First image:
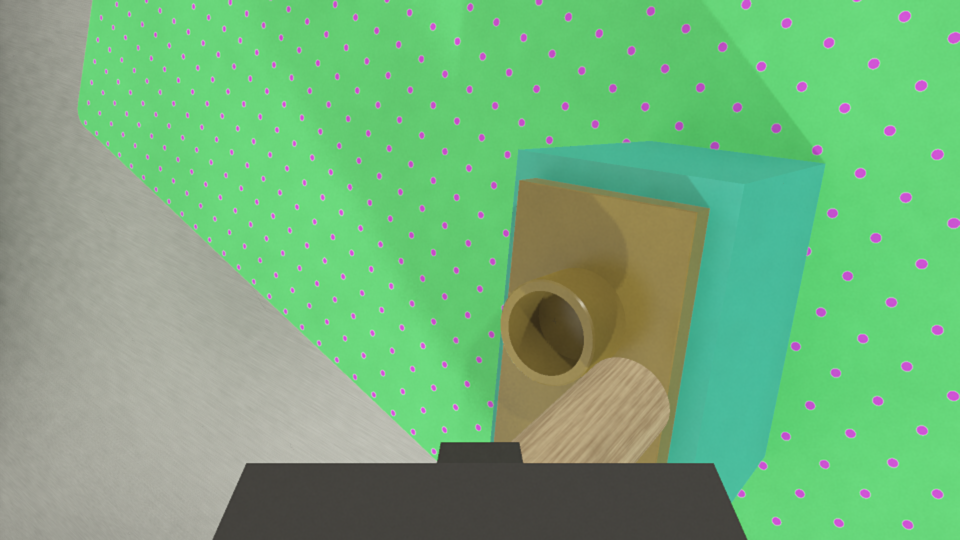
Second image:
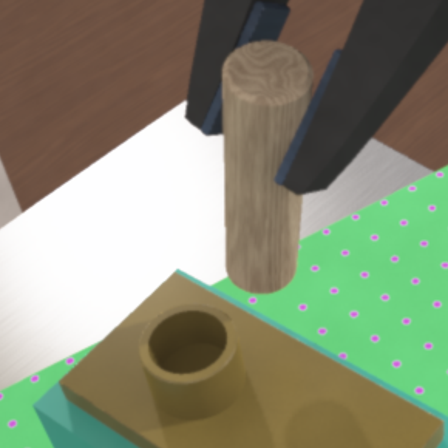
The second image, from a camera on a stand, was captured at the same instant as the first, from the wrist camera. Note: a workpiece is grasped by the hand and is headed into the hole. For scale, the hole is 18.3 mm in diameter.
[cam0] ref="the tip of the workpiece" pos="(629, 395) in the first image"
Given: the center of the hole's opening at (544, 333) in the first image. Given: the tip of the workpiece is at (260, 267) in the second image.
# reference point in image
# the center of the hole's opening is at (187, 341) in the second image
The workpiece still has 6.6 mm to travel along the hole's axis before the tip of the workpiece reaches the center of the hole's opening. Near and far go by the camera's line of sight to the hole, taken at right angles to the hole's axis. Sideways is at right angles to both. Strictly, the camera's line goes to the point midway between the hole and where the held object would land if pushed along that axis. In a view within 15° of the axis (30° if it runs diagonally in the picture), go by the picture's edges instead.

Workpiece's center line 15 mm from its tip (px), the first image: (590, 436)
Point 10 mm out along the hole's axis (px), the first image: (519, 345)
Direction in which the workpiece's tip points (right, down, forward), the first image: [0.59, -0.34, 0.73]
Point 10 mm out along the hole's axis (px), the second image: (180, 314)
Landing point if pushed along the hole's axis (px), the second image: (264, 285)
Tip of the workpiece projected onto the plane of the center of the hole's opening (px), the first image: (643, 385)
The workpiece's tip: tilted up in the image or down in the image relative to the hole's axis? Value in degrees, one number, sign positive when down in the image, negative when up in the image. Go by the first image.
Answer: -7
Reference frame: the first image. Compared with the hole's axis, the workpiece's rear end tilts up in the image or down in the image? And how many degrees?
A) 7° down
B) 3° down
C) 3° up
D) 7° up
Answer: A
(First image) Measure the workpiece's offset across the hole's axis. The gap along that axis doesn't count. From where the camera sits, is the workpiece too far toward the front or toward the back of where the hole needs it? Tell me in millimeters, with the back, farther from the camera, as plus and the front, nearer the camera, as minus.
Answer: -13.7 mm
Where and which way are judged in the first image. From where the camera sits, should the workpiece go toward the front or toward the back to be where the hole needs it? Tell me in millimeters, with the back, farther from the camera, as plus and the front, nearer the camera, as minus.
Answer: +13.7 mm
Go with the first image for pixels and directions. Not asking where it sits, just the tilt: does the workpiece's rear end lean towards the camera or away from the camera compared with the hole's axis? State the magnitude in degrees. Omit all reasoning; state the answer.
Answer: 7° away
